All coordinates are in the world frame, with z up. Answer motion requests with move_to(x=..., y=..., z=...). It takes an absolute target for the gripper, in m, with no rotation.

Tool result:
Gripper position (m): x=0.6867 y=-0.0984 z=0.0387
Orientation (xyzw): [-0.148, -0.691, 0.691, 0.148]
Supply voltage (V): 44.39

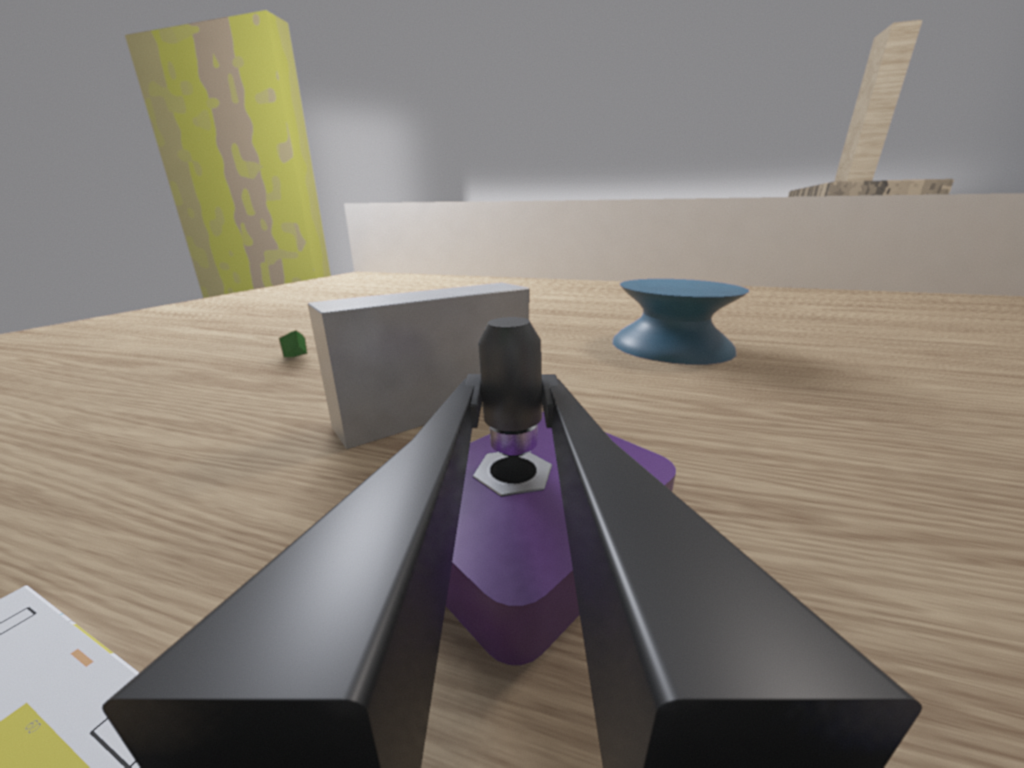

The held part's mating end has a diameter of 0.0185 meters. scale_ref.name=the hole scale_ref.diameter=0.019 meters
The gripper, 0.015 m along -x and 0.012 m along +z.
move_to(x=0.6717, y=-0.0984, z=0.0507)
